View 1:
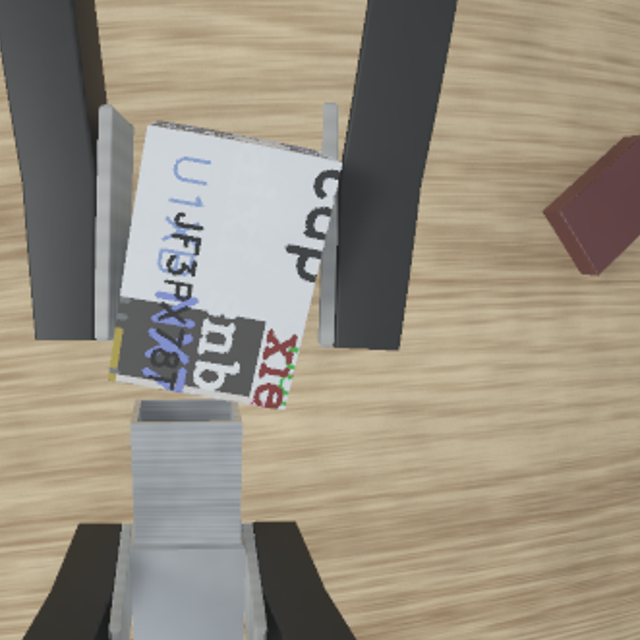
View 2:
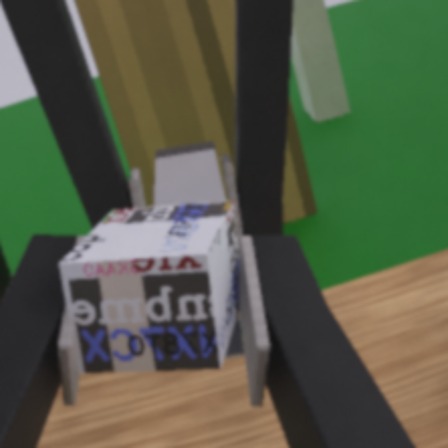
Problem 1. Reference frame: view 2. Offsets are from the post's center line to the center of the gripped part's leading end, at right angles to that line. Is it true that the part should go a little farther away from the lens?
Yes

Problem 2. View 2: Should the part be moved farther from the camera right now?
Yes

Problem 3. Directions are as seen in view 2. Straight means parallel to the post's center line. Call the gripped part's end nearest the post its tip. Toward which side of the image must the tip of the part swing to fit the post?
Left

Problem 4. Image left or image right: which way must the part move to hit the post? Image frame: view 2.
Image right

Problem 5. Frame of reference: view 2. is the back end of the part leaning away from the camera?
no

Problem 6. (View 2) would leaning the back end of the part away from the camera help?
yes

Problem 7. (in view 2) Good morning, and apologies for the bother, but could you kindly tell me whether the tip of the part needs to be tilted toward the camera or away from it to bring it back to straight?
Toward

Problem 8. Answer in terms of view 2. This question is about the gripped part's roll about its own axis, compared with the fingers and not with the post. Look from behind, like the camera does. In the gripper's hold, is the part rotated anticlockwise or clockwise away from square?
It's rotated anticlockwise by 8 degrees.

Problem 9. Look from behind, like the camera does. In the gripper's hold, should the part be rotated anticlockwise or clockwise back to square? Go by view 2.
It should be rotated clockwise by 8 degrees.
